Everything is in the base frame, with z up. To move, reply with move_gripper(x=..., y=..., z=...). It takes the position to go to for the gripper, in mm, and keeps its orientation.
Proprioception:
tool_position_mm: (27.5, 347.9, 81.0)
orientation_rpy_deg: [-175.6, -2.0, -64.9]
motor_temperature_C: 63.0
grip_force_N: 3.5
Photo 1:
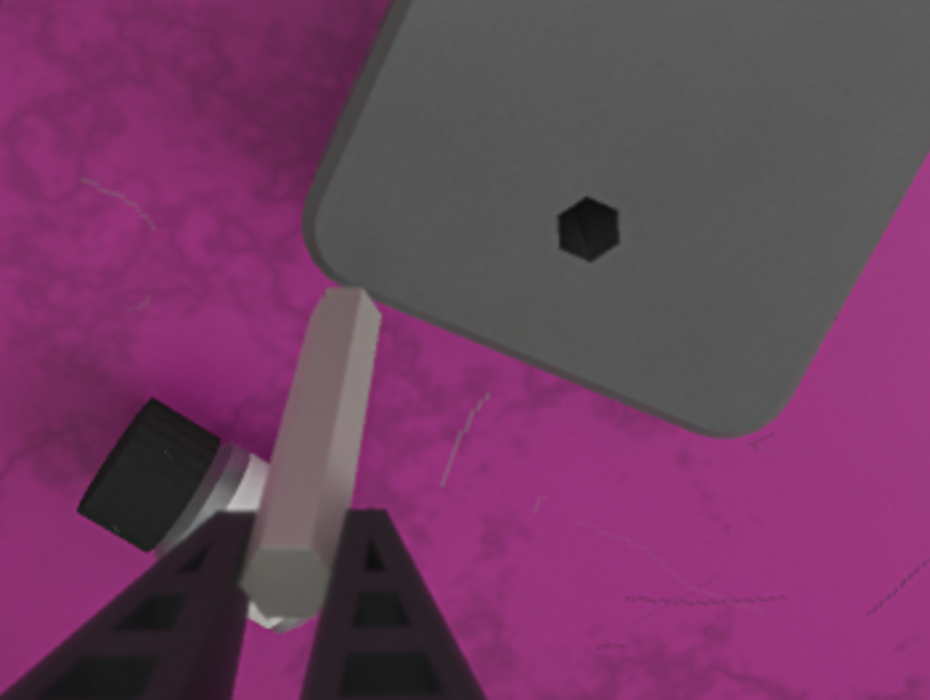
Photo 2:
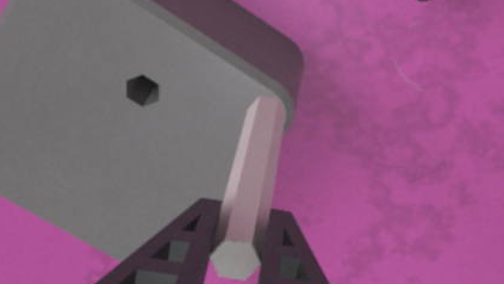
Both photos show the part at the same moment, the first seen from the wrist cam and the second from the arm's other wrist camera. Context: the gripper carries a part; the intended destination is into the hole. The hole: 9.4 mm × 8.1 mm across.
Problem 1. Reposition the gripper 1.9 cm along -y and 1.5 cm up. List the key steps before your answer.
Now at (27.5, 347.9, 81.0)
Move by (0.0, -19.0, 15.0)
x: 27.5 + 0.0 = 27.5
y: 347.9 - 19.0 = 328.9
z: 81.0 + 15.0 = 96.0
Answer: move_gripper(x=27.5, y=328.9, z=96.0)
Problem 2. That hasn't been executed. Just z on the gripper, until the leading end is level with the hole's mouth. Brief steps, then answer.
Now at (27.5, 347.9, 81.0)
Move by (0.0, 0.0, -10.3)
x: 27.5 + 0.0 = 27.5
y: 347.9 + 0.0 = 347.9
z: 81.0 - 10.3 = 70.7
Answer: move_gripper(x=27.5, y=347.9, z=70.7)
